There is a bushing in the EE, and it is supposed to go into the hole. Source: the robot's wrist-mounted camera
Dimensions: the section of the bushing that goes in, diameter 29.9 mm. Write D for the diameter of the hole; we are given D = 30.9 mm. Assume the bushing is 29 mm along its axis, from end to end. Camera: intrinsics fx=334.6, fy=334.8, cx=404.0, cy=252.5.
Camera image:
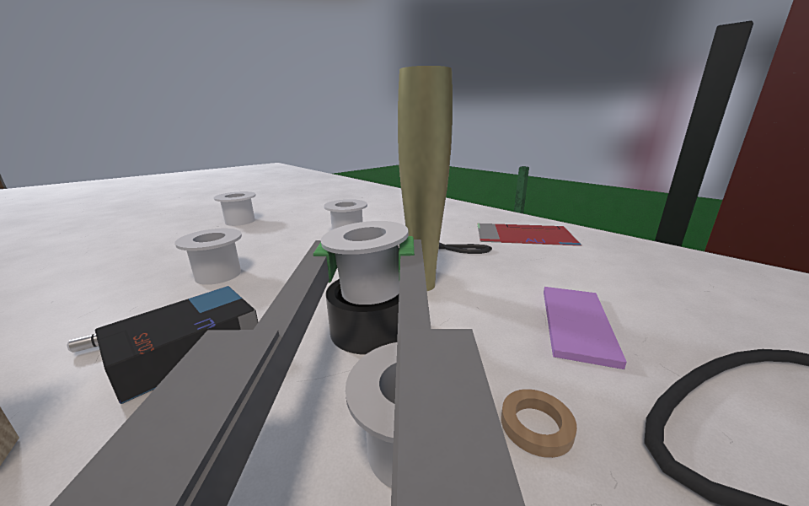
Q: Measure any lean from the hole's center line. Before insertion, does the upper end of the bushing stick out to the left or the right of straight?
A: left
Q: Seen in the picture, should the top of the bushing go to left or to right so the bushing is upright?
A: right
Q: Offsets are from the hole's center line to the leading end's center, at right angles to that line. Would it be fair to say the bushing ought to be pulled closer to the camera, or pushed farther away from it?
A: pushed
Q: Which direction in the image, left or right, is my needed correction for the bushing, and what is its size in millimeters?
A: Left, 2.2 mm
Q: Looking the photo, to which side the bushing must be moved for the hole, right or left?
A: Left
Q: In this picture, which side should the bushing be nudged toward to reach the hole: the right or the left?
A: It should be nudged toward the left.
